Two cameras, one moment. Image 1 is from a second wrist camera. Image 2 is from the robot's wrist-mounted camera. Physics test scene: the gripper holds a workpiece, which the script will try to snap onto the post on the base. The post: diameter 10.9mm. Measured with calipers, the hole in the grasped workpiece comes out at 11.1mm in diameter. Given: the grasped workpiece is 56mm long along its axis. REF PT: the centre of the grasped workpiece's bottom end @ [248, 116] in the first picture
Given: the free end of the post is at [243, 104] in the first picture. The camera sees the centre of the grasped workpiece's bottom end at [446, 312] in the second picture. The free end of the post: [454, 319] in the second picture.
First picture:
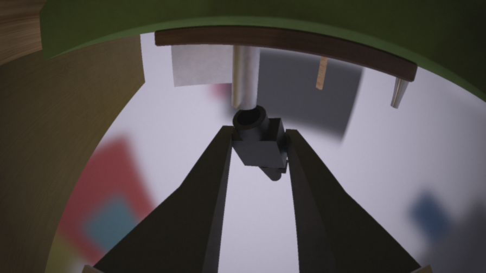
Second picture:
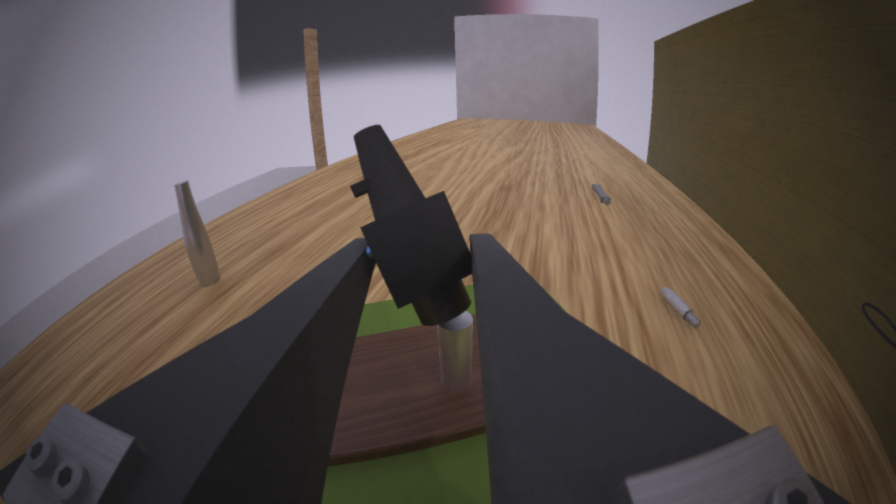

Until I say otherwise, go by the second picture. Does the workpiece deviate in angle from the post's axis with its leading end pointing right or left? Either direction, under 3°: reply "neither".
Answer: Right
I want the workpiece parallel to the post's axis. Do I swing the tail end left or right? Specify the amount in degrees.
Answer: 21.0° right
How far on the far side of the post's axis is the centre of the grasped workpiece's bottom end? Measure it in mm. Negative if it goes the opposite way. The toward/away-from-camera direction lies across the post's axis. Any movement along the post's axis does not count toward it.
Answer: -2.3
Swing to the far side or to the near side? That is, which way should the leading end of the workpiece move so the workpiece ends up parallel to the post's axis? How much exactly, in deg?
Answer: 16.9° to the far side
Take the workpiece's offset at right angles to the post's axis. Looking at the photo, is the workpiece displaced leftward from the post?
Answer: Yes
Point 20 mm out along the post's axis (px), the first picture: [242, 142]
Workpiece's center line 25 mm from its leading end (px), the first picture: [263, 149]
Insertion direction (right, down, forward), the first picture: [0.05, -0.83, -0.55]
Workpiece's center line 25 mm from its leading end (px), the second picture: [410, 233]
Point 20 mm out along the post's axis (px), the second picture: [453, 260]
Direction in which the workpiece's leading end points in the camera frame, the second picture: [0.39, 0.91, 0.17]
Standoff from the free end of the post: 4.4 mm
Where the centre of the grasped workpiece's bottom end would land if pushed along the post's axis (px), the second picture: [446, 324]
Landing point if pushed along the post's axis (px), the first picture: [249, 107]
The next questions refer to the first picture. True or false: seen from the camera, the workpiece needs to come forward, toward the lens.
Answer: False
